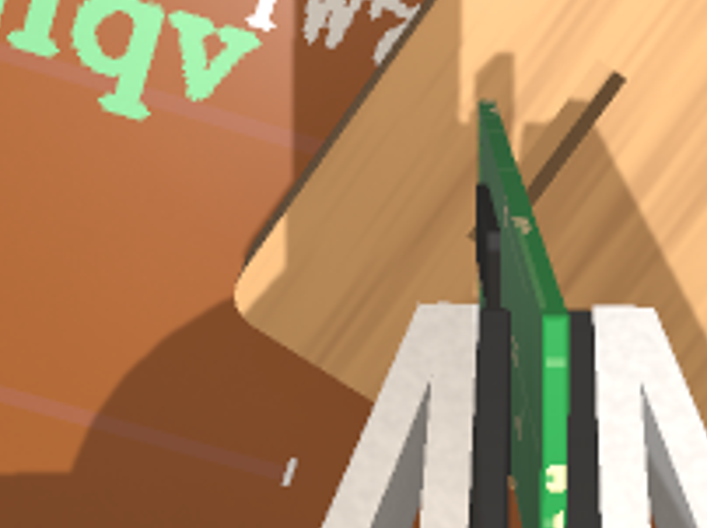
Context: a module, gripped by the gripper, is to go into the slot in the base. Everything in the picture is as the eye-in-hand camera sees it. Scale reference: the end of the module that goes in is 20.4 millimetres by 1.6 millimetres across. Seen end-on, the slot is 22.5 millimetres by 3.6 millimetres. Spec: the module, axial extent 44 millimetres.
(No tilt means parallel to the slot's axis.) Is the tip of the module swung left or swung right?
It's swung left.
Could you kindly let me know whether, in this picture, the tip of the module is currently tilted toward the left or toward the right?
The tip is tilted toward the left.
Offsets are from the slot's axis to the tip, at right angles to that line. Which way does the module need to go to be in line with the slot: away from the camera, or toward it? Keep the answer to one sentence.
It needs to go toward the camera.
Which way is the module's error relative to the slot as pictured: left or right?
Left
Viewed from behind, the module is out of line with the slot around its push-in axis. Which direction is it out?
Counterclockwise
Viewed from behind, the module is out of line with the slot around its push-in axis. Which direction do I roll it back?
Clockwise
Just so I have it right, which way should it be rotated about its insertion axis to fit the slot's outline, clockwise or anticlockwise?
Clockwise
